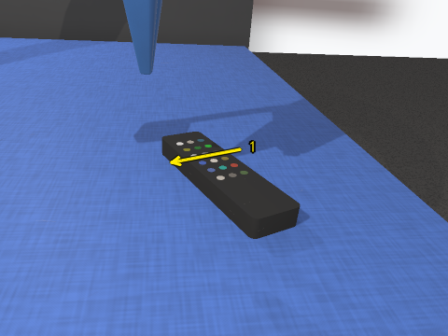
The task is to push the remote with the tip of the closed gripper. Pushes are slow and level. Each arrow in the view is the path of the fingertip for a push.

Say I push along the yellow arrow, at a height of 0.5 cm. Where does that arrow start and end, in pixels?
From (239, 149) to (172, 162)

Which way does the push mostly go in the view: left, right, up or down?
left

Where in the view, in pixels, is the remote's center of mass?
(220, 174)

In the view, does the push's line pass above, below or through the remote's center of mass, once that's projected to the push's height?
Above it

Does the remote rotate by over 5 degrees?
Yes
